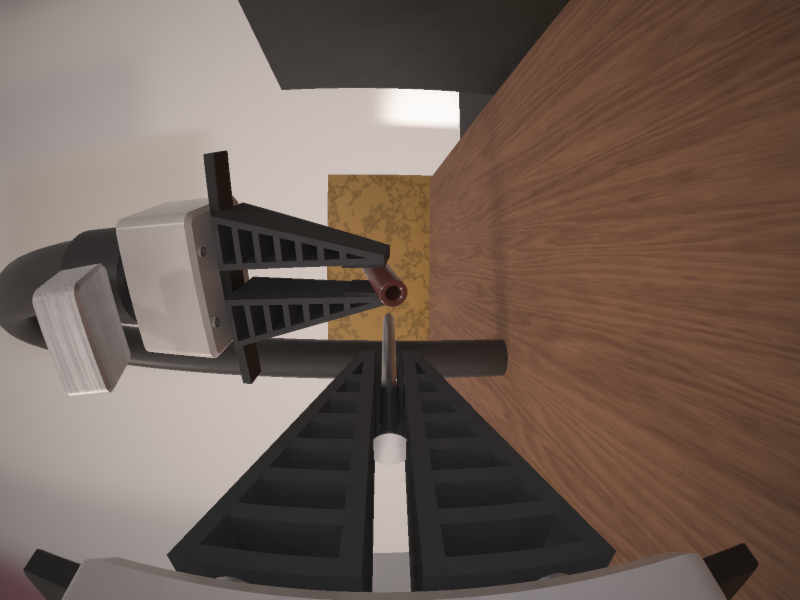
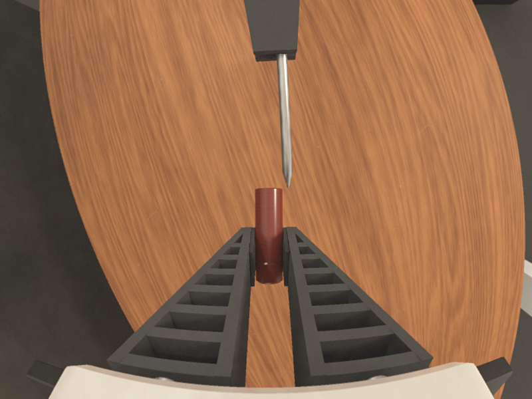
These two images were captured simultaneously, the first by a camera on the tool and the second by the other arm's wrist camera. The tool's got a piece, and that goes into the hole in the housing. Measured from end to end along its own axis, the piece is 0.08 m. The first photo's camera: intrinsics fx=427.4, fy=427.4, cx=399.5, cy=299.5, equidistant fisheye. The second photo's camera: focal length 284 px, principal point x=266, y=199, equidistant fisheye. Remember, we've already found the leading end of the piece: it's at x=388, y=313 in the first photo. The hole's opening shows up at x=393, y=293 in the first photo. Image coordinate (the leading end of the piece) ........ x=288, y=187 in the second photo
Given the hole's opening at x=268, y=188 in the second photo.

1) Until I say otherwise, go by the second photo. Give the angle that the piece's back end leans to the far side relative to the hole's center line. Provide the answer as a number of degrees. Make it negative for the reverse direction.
-14
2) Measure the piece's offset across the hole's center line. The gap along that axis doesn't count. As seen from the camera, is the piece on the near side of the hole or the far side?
near
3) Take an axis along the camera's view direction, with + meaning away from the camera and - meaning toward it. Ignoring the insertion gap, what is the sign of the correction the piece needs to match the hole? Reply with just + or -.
+
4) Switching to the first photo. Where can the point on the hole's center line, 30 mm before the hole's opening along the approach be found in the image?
x=417, y=327
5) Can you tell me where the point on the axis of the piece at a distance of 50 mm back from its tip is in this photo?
x=389, y=379
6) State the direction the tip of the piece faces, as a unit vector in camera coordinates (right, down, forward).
[-0.03, -0.35, 0.94]
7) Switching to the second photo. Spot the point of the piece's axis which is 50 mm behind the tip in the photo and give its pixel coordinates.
x=282, y=60
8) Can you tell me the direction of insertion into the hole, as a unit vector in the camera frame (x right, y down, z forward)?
[0.01, 1.00, -0.01]
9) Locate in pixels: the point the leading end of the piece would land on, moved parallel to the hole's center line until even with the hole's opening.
x=288, y=188
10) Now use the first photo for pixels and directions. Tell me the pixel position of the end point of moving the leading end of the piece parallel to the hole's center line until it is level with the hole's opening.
x=388, y=312
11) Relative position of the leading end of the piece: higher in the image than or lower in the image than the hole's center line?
Lower
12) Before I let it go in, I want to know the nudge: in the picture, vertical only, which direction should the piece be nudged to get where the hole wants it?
Up
